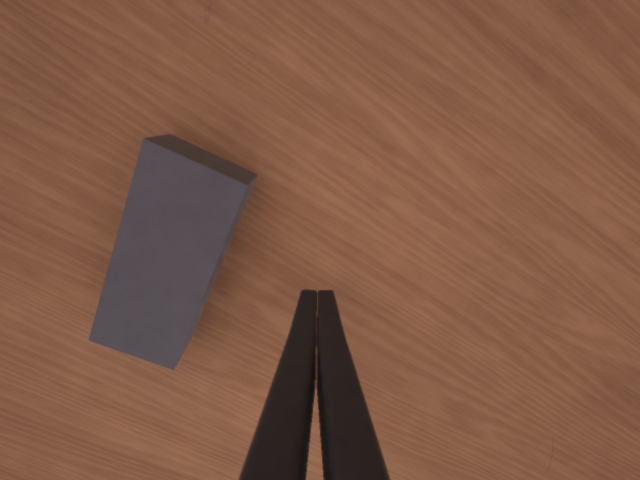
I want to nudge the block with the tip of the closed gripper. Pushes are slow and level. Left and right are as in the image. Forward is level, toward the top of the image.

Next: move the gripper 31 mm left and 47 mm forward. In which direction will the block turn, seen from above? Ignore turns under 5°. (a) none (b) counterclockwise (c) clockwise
b

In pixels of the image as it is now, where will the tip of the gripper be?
(208, 177)

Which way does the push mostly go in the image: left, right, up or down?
up
